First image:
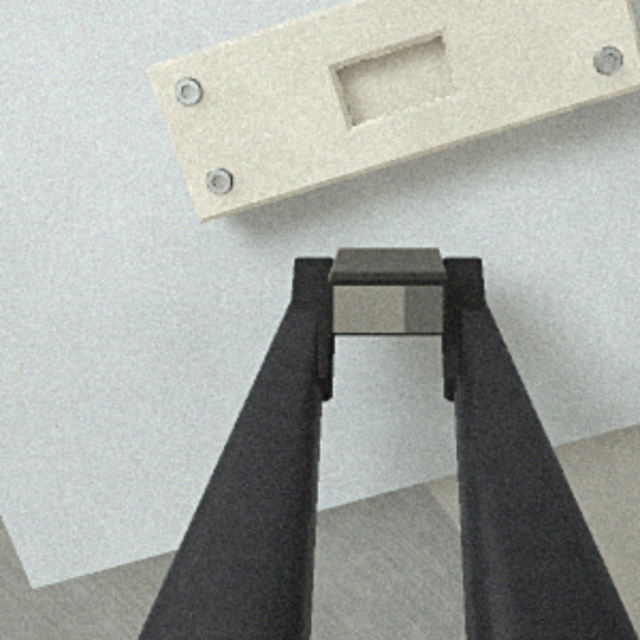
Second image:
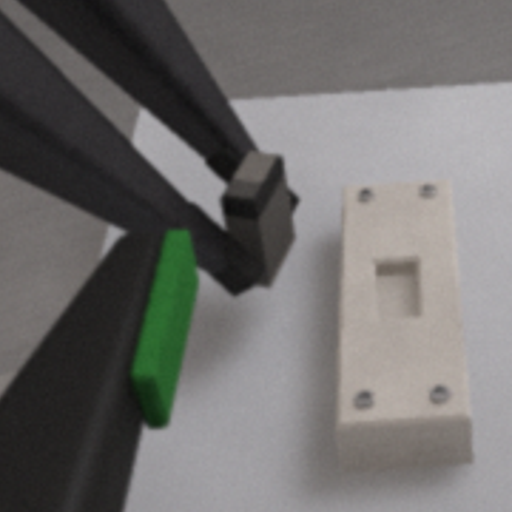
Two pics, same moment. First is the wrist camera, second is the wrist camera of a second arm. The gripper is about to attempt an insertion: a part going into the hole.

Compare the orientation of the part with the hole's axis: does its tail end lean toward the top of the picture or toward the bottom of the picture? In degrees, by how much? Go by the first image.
up, 1°
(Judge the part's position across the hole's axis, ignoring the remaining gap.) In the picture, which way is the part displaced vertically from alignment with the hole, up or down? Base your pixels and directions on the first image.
Down
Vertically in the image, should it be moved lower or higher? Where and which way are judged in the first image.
Higher
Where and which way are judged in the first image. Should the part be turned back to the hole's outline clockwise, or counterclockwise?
counterclockwise
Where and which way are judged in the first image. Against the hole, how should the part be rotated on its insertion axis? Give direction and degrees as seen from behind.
Anticlockwise 17°
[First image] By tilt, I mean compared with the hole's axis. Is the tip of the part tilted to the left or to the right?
The tip is tilted to the left.
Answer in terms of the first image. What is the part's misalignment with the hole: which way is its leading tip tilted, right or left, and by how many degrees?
Left, 2 degrees
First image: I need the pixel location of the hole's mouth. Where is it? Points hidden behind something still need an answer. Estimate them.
[396, 81]
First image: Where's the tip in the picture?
[388, 270]
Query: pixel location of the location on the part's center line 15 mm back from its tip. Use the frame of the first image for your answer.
[388, 292]
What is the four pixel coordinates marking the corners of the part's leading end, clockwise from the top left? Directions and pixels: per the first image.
[342, 251], [433, 251], [433, 290], [343, 290]
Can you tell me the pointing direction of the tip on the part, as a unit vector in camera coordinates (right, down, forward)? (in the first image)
[0.00, -0.19, 0.98]
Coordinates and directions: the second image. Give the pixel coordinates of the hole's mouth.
[396, 286]
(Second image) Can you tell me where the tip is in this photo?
[267, 263]
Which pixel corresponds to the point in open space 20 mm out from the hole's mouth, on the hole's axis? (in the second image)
[389, 213]
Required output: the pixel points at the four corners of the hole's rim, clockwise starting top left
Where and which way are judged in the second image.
[374, 261], [416, 258], [418, 313], [374, 317]
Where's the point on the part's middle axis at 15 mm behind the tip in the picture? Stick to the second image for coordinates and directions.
[257, 210]
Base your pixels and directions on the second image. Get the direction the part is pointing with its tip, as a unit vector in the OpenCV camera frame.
[0.03, 0.80, 0.60]
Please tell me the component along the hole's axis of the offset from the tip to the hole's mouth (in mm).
0 mm
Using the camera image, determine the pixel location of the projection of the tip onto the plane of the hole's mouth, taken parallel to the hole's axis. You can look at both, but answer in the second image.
[267, 264]
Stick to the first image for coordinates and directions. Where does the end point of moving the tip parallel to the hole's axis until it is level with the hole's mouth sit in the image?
[388, 270]
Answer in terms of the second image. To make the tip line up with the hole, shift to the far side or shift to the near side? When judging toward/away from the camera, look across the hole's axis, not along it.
near side
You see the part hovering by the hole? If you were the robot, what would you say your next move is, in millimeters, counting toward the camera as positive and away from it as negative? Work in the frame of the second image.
+13 mm
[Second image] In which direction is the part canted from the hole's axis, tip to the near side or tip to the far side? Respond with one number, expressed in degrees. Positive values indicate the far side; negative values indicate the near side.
2
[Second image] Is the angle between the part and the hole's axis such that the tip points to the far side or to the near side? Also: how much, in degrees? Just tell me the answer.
far side, 2°
